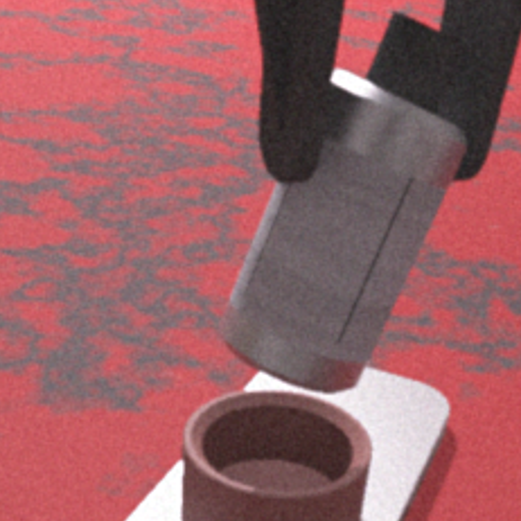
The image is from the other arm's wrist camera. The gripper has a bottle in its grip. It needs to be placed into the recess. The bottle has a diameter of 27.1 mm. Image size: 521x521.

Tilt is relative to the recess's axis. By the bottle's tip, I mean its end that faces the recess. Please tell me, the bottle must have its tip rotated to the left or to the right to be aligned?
To the right.
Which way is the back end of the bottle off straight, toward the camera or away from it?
Away from the camera, by 13°.
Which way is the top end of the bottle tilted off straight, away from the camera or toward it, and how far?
Away from the camera, 13 degrees
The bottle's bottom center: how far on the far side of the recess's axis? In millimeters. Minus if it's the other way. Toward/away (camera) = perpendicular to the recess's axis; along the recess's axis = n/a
1
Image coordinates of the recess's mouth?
(279, 437)
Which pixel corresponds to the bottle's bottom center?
(285, 363)
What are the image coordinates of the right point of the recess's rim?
(355, 445)
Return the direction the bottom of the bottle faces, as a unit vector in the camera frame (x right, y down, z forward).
[-0.42, 0.87, 0.26]
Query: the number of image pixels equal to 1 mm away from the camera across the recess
3.0
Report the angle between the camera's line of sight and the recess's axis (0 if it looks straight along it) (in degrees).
55°
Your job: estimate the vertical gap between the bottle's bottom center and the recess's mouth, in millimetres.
16 mm
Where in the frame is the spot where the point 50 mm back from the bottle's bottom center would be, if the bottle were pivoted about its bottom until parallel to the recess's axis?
(314, 85)
